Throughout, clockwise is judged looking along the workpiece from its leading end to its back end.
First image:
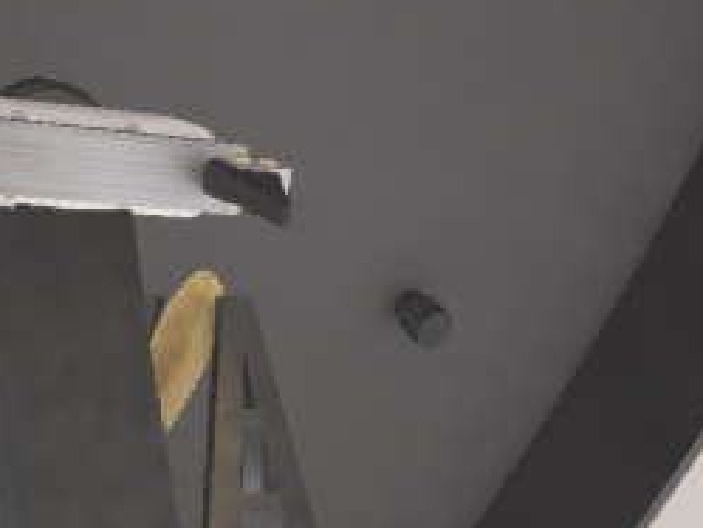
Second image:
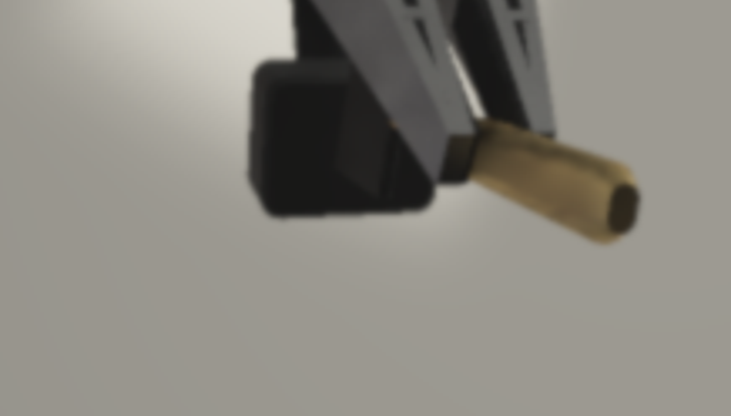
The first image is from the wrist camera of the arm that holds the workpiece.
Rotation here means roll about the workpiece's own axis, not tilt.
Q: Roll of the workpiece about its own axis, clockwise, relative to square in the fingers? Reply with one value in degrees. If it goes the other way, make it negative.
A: 8
